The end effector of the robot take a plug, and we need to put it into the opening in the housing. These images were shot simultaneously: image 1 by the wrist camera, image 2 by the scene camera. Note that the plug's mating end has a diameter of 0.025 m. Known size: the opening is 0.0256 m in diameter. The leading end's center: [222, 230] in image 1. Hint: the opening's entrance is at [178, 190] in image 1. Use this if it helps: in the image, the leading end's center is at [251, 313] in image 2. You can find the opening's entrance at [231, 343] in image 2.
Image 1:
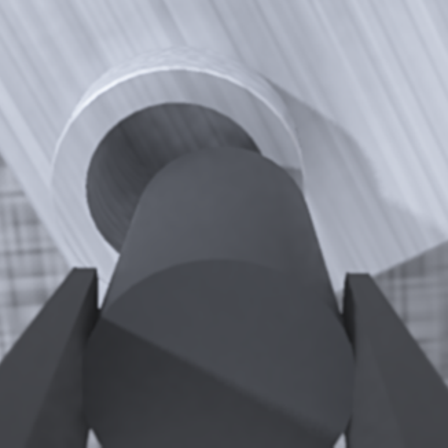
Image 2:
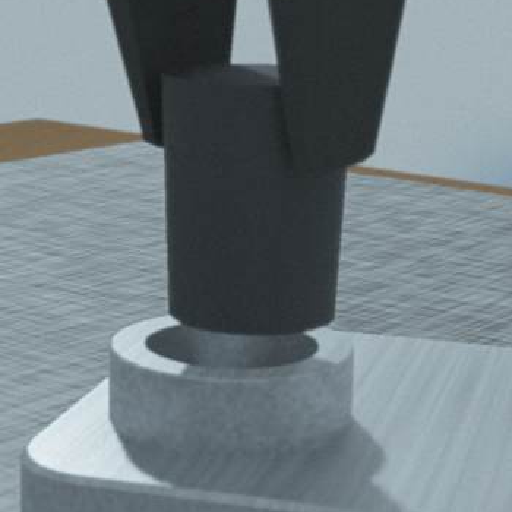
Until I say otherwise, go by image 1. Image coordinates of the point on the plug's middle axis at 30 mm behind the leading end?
[219, 361]
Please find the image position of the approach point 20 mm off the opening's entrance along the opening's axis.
[167, 258]
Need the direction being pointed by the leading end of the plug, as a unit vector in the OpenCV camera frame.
[-0.02, -0.23, 0.97]
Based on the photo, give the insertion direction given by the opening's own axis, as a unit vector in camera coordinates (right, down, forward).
[-0.02, -0.23, 0.97]
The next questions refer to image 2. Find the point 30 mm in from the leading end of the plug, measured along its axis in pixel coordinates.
[257, 101]
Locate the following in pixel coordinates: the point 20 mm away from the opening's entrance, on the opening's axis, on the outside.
[235, 208]
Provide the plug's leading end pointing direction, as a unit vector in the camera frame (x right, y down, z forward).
[-0.02, 0.99, 0.17]
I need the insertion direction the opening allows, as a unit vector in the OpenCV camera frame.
[-0.02, 0.99, 0.17]
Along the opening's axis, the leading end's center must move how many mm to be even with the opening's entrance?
6.3 mm
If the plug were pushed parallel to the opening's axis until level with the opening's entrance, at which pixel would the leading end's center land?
[250, 356]
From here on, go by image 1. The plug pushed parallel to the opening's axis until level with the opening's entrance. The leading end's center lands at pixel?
[223, 210]
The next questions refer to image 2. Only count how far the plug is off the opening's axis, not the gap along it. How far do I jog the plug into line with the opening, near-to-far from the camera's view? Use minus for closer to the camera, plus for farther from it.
+6.4 mm
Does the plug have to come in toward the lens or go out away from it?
out
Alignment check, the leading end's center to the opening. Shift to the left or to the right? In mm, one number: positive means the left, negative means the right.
2.7
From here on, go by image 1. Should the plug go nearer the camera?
Yes
